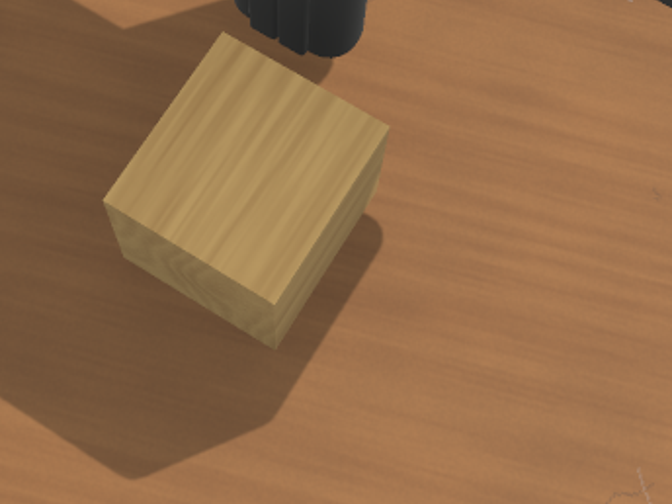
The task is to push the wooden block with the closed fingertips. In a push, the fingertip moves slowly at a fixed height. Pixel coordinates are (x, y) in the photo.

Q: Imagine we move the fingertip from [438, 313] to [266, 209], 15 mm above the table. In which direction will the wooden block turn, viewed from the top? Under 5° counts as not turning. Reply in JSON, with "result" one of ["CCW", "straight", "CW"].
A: {"result": "straight"}
